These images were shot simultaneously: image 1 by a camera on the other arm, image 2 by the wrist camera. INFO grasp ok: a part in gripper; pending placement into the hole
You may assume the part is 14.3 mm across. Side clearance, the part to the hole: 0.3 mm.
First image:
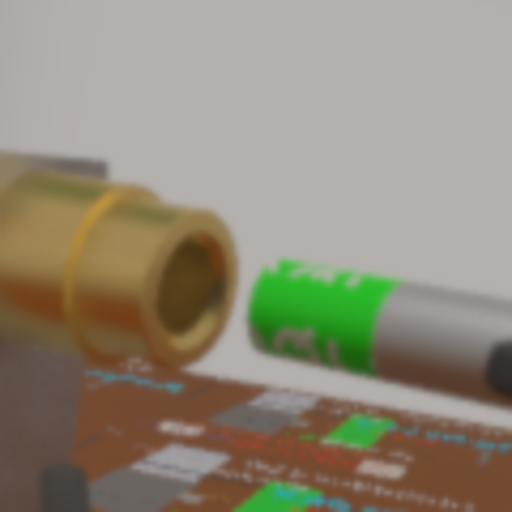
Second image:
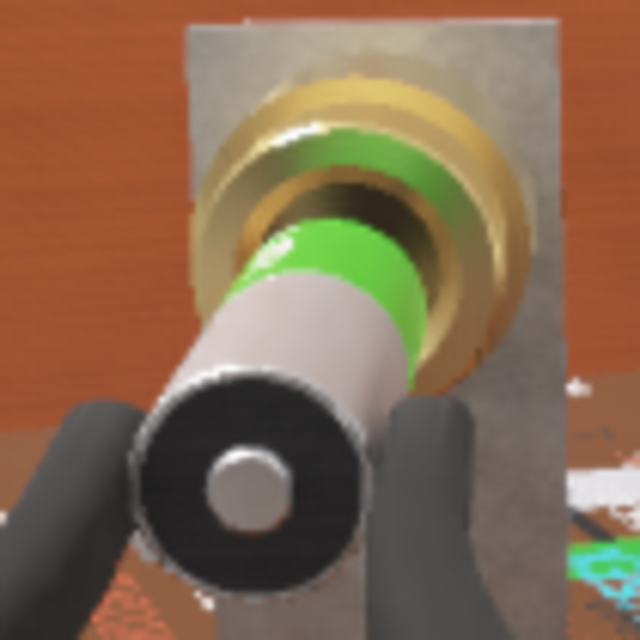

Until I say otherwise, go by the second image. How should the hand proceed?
It's lined up and straight, so slide it straight in.
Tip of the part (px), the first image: (272, 306)
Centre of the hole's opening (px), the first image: (193, 290)
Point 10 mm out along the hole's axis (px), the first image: (247, 301)
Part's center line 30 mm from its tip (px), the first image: (460, 345)
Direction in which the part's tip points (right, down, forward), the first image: [-0.74, -0.24, 0.62]
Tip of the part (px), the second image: (331, 313)
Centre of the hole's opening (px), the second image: (346, 277)
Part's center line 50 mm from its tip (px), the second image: (251, 488)
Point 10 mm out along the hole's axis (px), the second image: (335, 302)
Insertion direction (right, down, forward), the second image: [-0.01, -0.23, 0.97]
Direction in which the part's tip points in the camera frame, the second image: [-0.01, -0.23, 0.97]
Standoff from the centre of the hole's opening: 14.2 mm
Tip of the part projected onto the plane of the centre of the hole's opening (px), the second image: (348, 277)
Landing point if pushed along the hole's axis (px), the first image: (193, 290)

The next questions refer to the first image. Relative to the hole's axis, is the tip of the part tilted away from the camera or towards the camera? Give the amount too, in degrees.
0°
